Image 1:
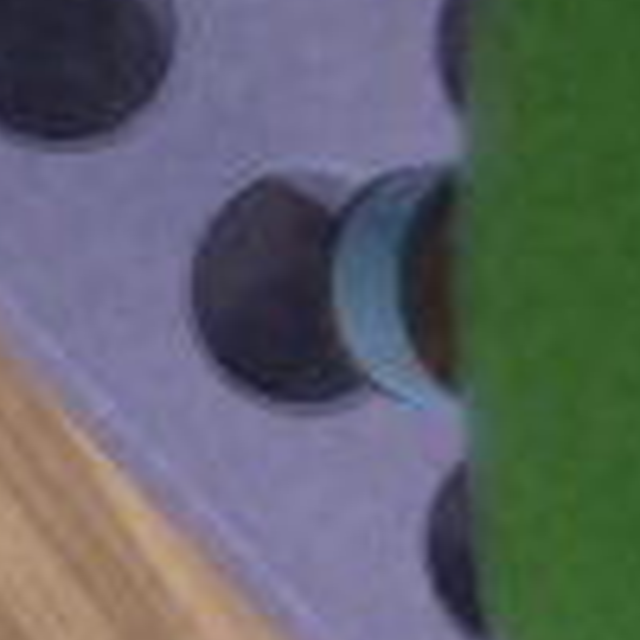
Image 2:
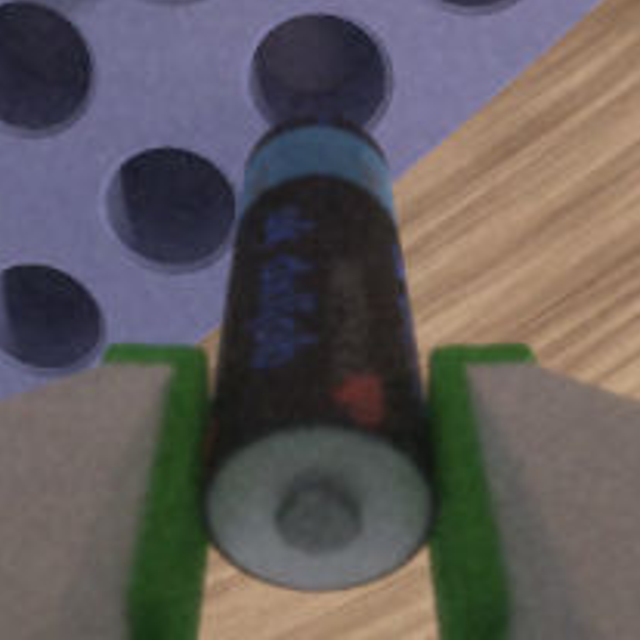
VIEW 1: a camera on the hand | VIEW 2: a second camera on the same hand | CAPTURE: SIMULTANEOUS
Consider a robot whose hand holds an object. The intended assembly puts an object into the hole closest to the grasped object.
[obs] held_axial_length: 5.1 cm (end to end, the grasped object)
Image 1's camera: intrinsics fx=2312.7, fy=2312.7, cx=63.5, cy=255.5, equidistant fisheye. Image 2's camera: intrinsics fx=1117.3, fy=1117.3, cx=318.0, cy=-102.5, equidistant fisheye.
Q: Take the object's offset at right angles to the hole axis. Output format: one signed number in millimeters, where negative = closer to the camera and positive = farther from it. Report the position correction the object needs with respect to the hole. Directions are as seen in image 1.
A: 0.9

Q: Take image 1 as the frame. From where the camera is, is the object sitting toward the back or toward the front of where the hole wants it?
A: front

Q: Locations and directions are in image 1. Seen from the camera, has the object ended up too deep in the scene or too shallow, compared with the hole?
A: Too shallow
